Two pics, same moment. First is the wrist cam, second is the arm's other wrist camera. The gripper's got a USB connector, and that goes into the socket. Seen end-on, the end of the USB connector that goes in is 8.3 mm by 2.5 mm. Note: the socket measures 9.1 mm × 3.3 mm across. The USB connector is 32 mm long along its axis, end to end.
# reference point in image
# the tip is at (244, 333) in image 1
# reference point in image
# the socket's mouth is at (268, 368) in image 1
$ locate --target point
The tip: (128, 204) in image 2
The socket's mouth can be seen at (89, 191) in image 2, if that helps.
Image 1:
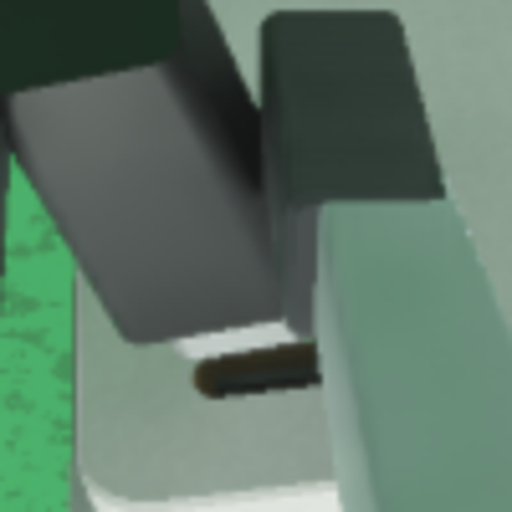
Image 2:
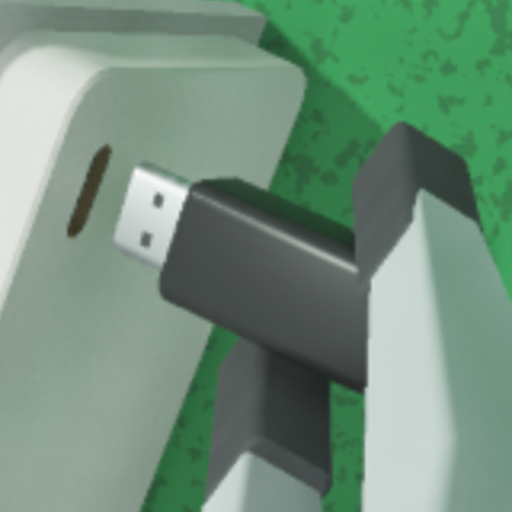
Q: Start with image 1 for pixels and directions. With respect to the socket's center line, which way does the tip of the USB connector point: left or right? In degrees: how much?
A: 4.4° right

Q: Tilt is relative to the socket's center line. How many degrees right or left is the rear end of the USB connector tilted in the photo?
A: 4.4° left.

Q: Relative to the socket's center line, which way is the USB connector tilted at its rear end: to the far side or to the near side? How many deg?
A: 3.2° to the near side

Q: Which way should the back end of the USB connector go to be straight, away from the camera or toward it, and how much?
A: Away from the camera, 3.2 degrees.
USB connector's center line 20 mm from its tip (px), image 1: (145, 145)
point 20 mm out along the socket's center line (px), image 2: (283, 292)
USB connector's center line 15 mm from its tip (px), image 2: (273, 271)
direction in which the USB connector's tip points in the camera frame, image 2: [-0.84, -0.38, 0.39]
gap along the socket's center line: 4.0 mm
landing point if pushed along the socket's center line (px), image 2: (91, 185)
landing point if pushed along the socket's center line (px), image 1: (257, 371)

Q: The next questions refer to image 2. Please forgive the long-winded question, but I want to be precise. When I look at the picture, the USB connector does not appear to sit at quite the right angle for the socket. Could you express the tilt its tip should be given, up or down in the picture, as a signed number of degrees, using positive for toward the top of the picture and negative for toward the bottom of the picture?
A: +2.1°
